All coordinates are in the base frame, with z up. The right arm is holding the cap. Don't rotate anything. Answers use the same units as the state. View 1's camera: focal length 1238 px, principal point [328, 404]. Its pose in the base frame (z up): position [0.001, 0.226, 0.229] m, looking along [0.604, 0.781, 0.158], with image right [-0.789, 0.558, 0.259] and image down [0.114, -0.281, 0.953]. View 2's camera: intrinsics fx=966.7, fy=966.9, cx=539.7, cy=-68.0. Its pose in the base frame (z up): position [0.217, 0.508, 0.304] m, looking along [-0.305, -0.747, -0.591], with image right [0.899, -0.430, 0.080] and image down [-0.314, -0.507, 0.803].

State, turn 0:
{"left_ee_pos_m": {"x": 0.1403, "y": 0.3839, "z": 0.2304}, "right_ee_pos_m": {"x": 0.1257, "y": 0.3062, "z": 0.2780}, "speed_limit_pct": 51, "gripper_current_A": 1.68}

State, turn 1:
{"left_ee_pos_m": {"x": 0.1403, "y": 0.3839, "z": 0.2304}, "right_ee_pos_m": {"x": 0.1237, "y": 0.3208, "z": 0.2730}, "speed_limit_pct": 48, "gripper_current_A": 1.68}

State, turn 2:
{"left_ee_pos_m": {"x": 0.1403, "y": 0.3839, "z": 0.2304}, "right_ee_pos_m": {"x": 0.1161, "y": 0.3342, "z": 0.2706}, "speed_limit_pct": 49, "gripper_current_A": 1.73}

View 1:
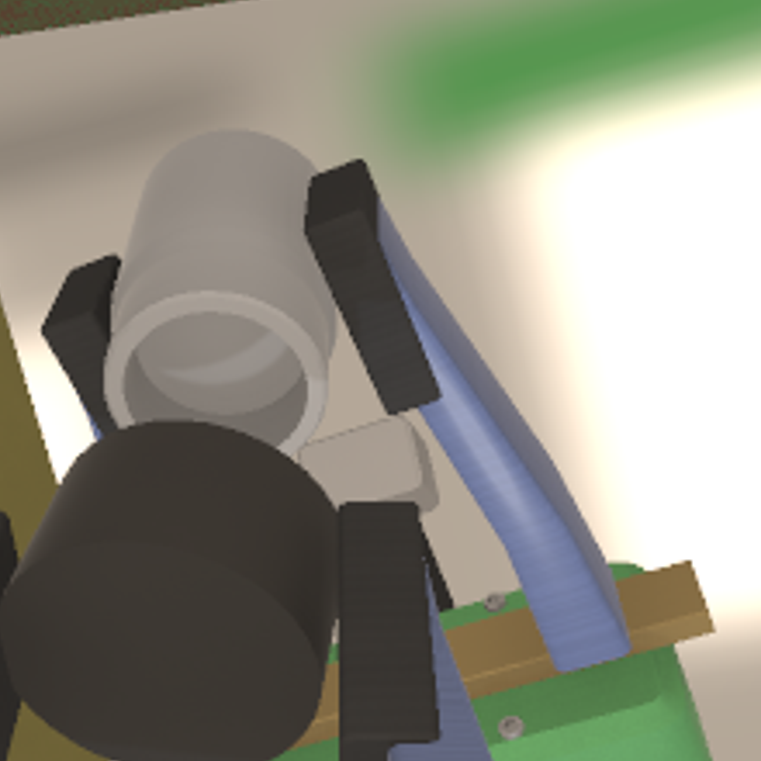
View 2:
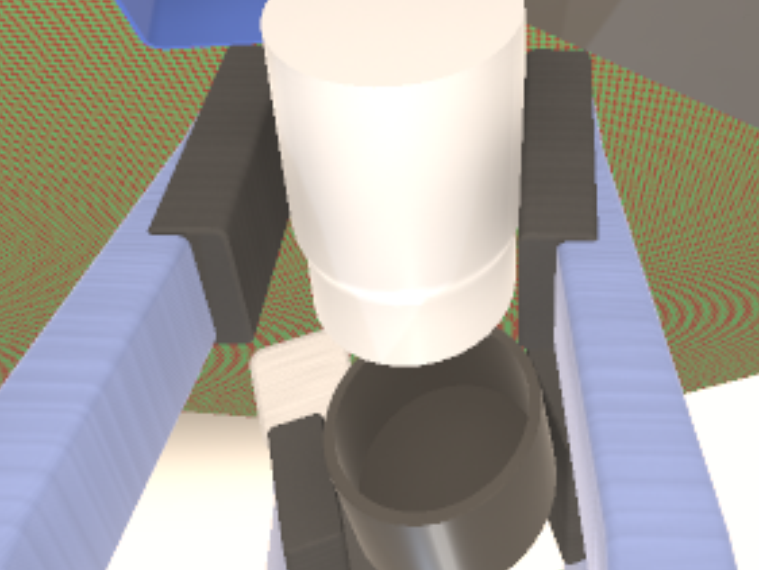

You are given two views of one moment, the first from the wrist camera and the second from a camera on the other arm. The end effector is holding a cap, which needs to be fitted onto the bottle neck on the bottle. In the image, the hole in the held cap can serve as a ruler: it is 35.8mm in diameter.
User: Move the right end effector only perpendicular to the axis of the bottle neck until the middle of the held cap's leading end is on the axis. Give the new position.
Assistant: {"x": 0.1139, "y": 0.3333, "z": 0.2666}
